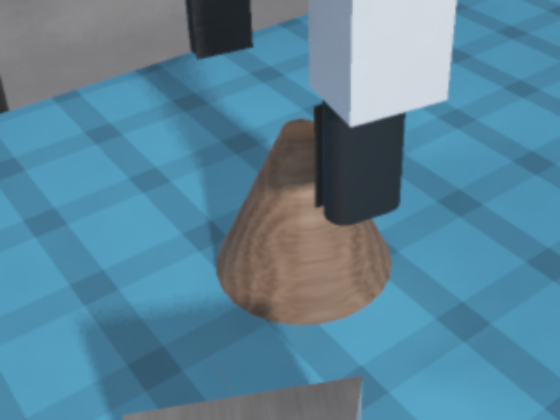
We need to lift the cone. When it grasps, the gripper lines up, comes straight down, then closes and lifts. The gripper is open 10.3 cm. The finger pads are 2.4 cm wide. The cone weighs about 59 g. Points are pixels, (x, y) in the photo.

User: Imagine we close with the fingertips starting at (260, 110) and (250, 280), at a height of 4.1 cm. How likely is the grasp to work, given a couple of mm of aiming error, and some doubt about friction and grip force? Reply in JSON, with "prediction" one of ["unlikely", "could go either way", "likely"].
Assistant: {"prediction": "could go either way"}
